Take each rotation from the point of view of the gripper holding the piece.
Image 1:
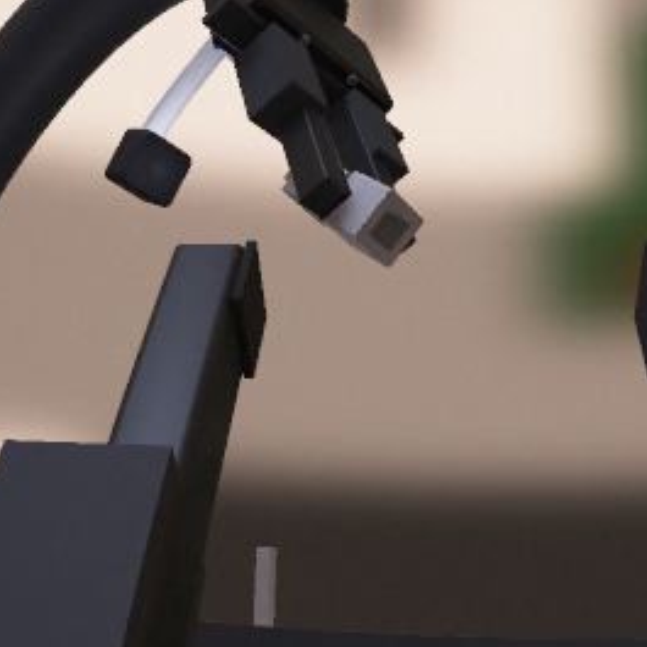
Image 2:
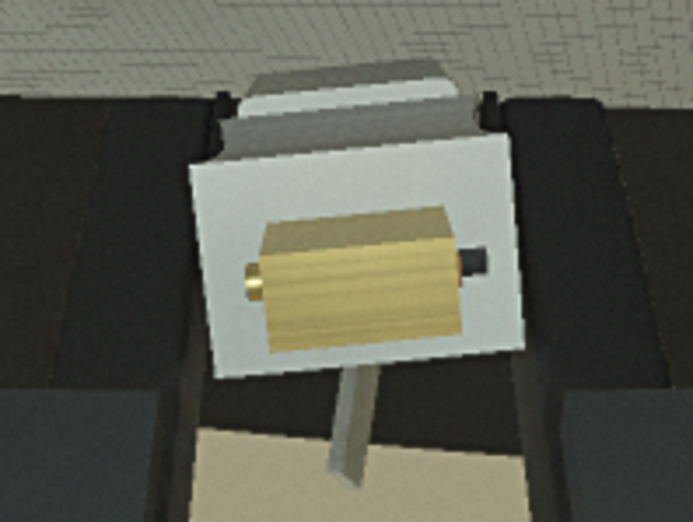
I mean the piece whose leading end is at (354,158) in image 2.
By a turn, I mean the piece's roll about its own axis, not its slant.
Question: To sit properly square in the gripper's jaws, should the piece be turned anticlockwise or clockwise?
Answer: clockwise
